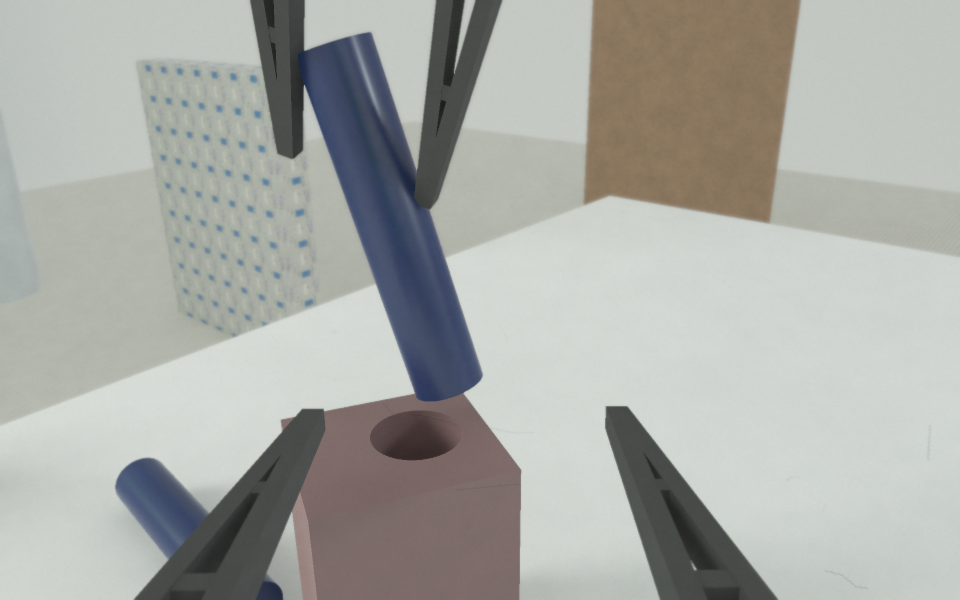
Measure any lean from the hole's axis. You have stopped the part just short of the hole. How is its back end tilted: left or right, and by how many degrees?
Left, 16°
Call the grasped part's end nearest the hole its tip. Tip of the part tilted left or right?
Right
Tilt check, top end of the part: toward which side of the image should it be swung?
Right
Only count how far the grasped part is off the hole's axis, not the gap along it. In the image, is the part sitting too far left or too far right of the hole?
Right
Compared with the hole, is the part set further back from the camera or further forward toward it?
Further back
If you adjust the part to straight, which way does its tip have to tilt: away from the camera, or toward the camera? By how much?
Away from the camera, 6 degrees
